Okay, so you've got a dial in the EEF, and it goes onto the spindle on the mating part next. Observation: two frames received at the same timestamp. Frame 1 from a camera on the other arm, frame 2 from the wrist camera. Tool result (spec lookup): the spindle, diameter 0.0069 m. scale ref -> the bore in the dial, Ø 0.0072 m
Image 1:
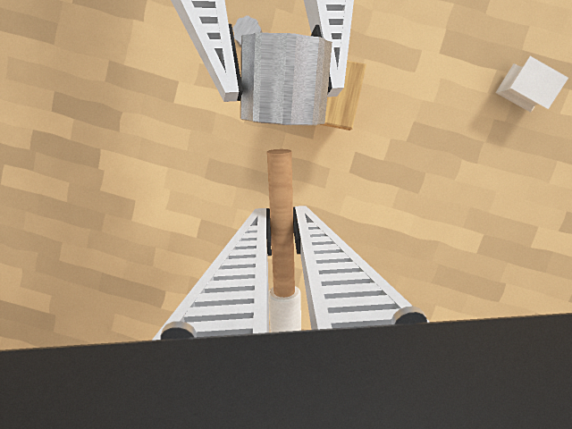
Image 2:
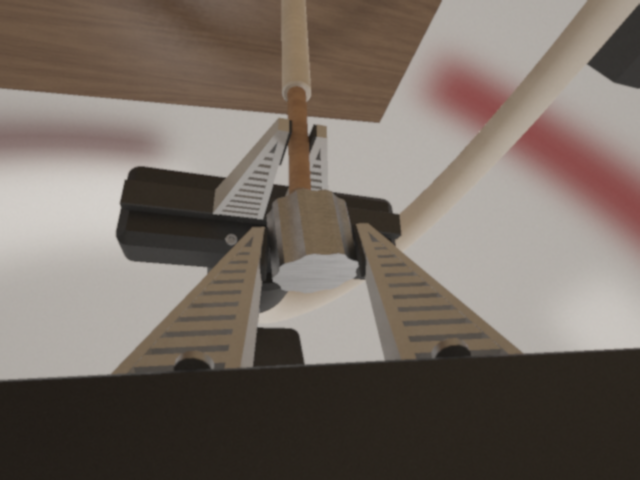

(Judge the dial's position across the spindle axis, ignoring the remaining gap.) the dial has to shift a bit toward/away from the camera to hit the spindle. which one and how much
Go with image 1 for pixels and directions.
toward, 2 mm
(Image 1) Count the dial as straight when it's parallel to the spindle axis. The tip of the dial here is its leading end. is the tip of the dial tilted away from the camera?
no
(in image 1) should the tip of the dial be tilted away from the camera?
yes
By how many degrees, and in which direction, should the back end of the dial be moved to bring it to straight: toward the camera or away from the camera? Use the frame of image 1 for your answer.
1.7°, toward the camera
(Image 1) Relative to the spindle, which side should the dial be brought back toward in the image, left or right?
Left
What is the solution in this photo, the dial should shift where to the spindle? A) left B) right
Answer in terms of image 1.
A
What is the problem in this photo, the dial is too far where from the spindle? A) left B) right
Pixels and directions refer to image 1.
B
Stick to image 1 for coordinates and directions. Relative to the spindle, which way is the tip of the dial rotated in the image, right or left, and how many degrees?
Left, 5.1 degrees
